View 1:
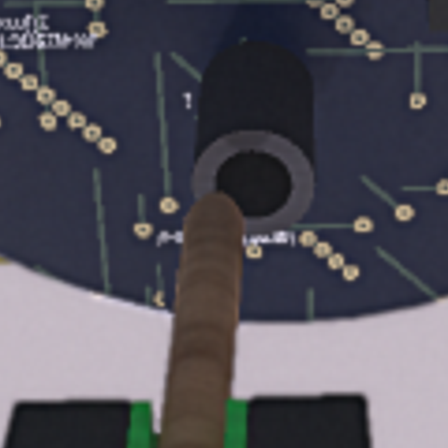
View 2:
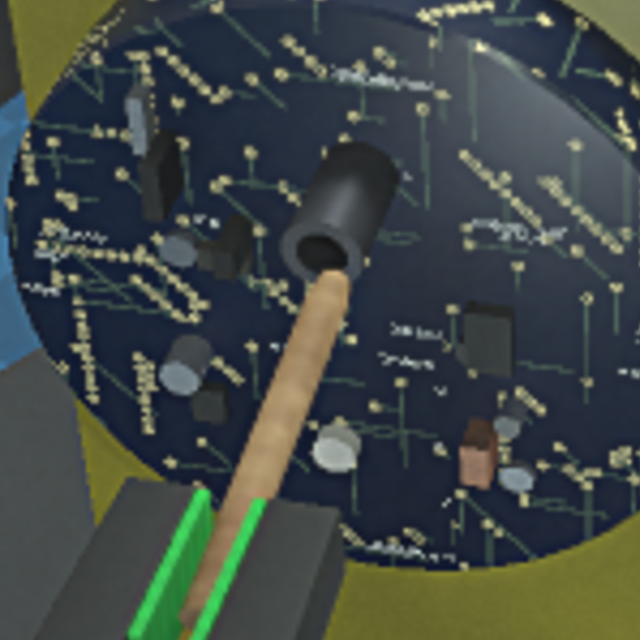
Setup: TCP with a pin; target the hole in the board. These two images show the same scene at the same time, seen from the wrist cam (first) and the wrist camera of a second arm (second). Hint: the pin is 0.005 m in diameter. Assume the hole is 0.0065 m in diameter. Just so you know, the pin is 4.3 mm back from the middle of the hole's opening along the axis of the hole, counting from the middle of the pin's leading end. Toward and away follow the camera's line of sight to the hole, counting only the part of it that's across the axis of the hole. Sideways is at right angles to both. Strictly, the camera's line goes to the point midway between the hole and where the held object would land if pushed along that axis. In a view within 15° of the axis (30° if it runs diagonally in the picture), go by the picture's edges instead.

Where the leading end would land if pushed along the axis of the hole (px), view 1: (217, 185)
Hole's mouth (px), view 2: (321, 254)
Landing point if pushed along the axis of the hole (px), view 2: (345, 258)
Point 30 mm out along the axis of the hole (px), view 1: (245, 388)
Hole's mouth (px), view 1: (253, 184)
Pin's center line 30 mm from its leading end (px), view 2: (259, 474)

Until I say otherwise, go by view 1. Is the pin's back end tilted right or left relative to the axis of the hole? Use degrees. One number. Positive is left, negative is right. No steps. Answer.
1

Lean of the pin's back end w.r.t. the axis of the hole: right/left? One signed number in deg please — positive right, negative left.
-1
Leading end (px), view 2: (335, 280)
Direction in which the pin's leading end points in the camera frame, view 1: [-0.03, -0.51, 0.86]
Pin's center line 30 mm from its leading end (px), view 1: (199, 385)

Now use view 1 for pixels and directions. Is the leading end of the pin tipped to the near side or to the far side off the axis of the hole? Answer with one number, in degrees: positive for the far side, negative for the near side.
6

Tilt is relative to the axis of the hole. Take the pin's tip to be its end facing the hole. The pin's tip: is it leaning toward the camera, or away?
away

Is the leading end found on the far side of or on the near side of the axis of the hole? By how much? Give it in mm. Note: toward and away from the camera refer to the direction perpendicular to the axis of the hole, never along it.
0 mm
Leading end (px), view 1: (216, 211)
